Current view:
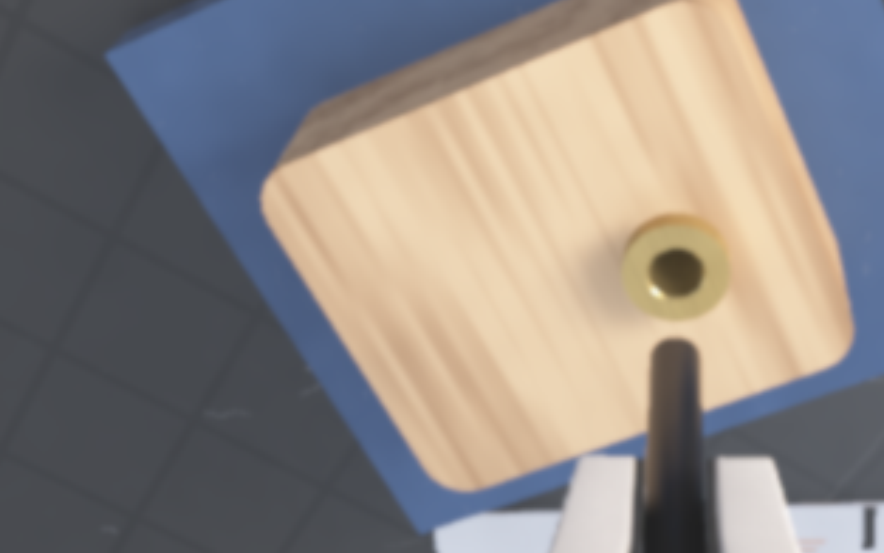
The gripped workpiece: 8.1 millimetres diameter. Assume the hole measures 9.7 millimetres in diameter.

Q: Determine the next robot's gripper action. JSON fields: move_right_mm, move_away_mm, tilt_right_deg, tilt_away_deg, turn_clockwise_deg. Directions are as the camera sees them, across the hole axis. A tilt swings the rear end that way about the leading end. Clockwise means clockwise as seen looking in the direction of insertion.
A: {"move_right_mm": 0.0, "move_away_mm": -0.4, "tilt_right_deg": 0, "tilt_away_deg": 0, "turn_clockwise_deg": 0}
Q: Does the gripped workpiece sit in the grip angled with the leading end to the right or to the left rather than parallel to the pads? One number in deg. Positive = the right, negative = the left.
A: 0
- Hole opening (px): [676, 274]
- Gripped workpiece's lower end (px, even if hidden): [675, 355]
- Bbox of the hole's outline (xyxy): [648, 249, 704, 299]
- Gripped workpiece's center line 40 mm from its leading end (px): [674, 513]
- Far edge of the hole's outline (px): [675, 299]
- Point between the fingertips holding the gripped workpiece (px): [674, 499]
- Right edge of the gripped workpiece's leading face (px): [694, 355]
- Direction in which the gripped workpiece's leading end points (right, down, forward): [0.01, -0.52, 0.85]
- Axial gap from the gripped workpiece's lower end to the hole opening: 26.1 mm
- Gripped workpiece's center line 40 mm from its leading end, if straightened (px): [673, 513]
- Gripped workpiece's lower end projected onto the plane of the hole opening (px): [676, 276]
